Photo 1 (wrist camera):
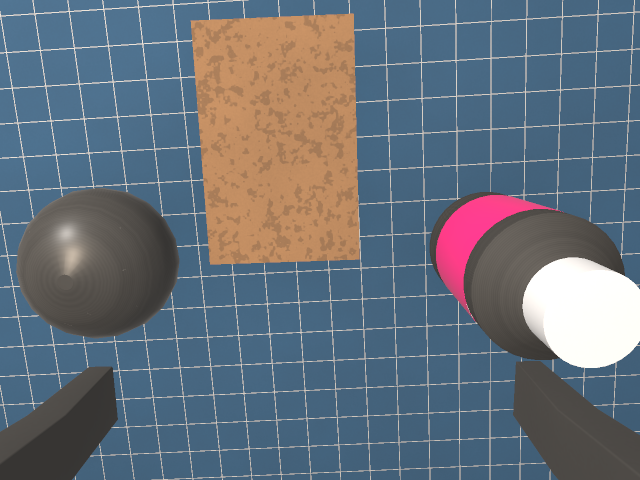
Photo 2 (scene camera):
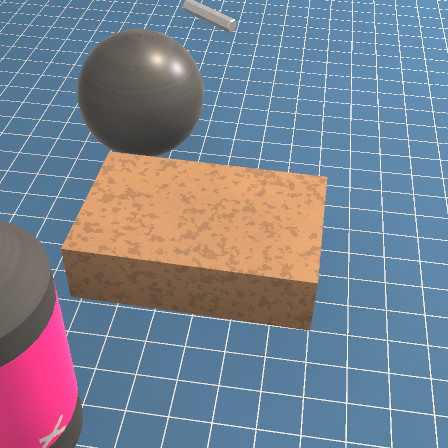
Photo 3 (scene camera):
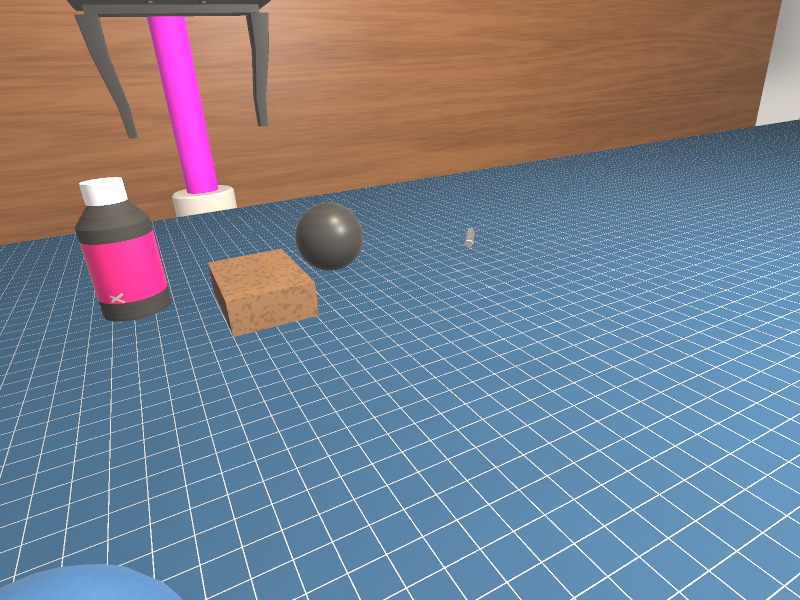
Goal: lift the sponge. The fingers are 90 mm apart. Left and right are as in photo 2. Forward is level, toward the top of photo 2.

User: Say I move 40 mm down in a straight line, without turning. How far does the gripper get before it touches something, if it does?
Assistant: All the way
